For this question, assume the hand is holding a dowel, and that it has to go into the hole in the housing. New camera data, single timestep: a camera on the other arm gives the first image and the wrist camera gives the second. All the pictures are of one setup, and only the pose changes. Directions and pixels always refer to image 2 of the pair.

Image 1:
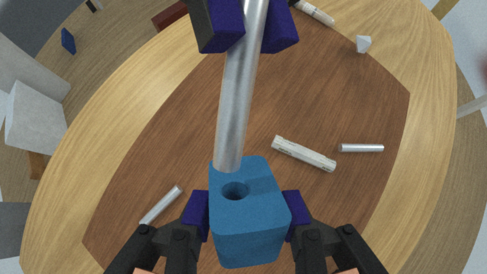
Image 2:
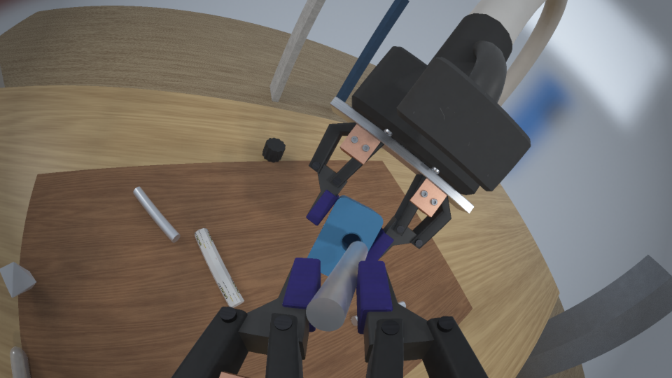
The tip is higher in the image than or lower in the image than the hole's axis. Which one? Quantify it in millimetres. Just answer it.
lower, 0.8 mm
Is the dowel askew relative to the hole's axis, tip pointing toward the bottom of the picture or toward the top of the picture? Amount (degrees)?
down, 0.5°
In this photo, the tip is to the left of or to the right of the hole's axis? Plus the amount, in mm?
right, 3.0 mm
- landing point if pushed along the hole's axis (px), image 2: [356, 244]
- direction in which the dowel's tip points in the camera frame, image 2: [0.19, 0.01, 0.98]

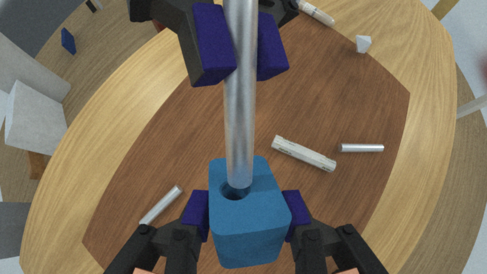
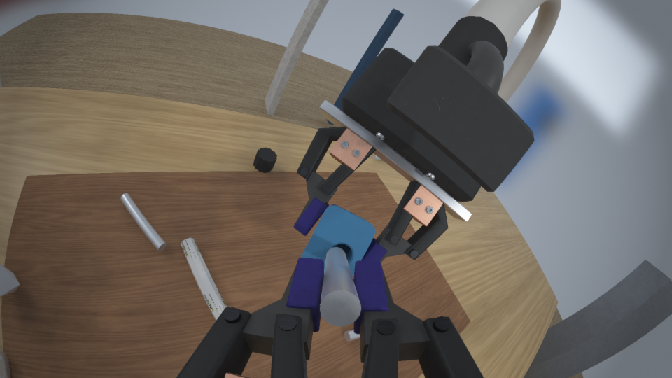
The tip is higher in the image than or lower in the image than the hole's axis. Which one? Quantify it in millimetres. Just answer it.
lower, 0.6 mm
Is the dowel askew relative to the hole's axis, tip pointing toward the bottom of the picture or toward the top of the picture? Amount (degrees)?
down, 1.9°
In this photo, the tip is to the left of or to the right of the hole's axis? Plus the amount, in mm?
left, 3.0 mm
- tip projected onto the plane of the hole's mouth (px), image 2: [336, 255]
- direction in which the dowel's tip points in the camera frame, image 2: [-0.03, 0.10, 0.99]

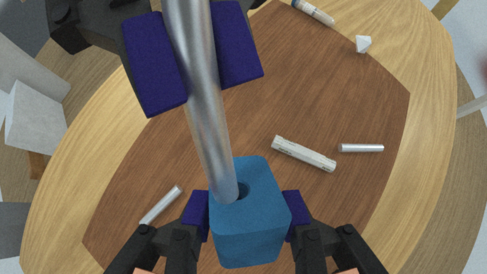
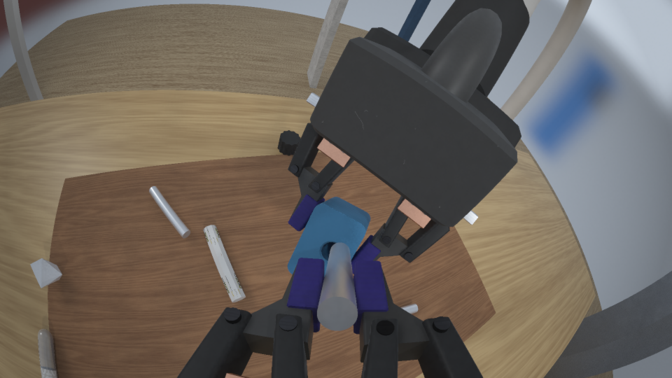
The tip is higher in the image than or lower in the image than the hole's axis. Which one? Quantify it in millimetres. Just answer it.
higher, 1.3 mm
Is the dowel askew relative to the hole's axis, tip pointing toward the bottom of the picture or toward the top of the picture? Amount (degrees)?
down, 5.5°
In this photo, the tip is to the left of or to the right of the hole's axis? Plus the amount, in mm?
right, 5.0 mm
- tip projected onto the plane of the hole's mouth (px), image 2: [340, 251]
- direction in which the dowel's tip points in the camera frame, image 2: [0.01, 0.04, 1.00]

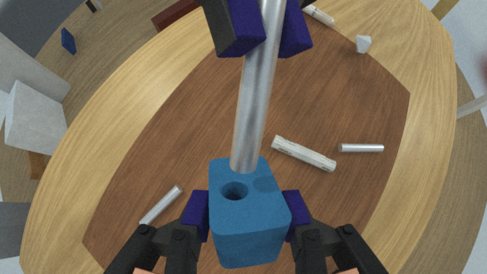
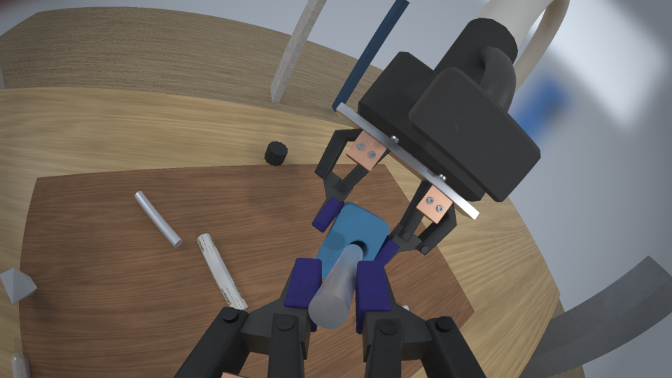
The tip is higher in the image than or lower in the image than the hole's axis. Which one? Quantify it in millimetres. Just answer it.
higher, 1.3 mm
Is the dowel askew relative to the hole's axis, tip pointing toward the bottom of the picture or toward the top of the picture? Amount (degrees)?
down, 2.6°
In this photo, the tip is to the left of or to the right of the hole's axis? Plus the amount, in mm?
left, 3.1 mm
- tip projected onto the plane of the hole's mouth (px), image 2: [352, 248]
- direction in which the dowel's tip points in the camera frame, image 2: [0.14, 0.06, 0.99]
